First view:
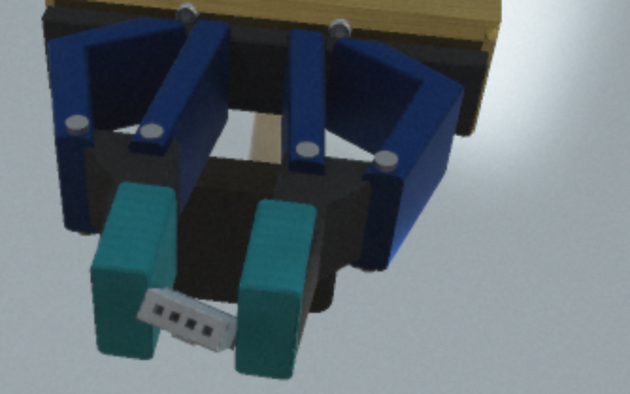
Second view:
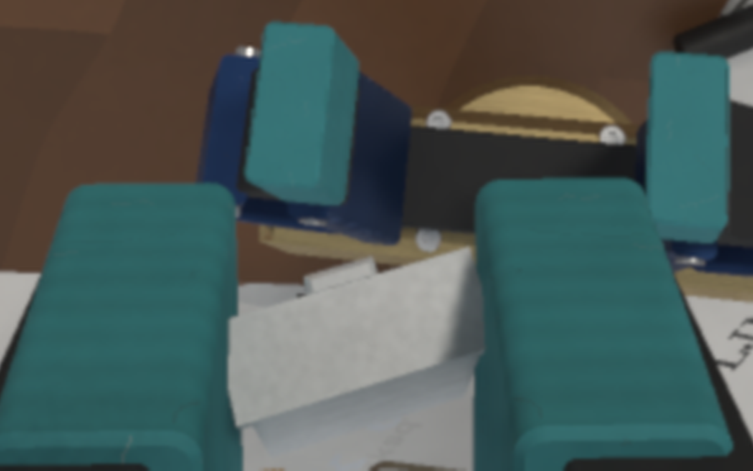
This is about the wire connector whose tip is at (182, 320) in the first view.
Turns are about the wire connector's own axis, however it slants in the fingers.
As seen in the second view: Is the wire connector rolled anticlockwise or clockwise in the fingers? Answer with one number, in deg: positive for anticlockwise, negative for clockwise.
15

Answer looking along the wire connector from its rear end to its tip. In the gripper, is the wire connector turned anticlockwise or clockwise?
anticlockwise

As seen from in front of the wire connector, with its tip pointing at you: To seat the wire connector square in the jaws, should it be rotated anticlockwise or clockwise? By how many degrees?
15° anticlockwise

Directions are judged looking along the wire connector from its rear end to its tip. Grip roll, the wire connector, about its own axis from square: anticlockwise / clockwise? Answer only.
anticlockwise
